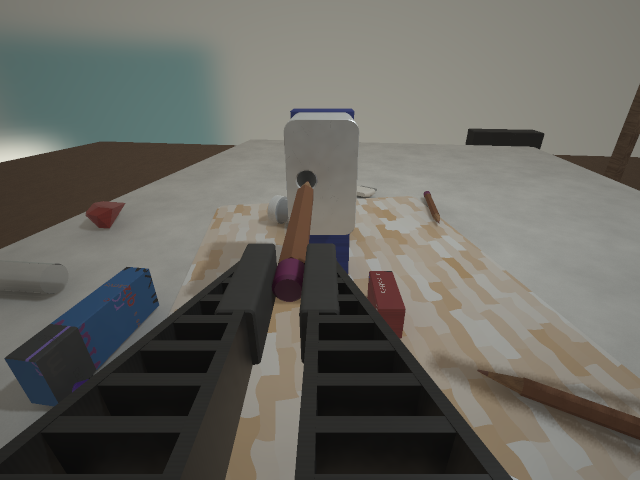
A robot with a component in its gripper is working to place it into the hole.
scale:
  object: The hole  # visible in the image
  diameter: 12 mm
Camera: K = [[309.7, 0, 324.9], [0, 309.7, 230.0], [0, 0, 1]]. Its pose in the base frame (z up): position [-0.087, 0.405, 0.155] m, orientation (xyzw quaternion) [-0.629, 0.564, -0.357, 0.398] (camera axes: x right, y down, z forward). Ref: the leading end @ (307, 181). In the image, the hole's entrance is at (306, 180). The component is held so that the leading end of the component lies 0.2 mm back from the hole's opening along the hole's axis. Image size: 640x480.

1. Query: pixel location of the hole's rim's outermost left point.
(296, 178)

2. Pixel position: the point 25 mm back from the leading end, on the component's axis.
(305, 194)

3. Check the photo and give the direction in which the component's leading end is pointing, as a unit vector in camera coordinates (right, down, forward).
[0.00, -0.43, 0.90]

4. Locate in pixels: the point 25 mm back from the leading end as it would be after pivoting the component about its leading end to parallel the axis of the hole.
(305, 194)

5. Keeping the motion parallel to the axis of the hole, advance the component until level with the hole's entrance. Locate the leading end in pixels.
(307, 181)

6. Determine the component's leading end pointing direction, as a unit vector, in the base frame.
[0.99, 0.11, 0.00]

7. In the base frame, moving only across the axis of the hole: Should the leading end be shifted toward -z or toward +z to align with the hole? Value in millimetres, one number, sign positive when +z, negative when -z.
1

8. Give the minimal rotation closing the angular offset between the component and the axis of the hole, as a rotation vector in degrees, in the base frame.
[0, 0, 0]

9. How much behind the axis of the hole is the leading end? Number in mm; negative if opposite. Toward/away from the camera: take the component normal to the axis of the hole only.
1

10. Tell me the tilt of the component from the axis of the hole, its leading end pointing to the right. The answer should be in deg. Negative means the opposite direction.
0
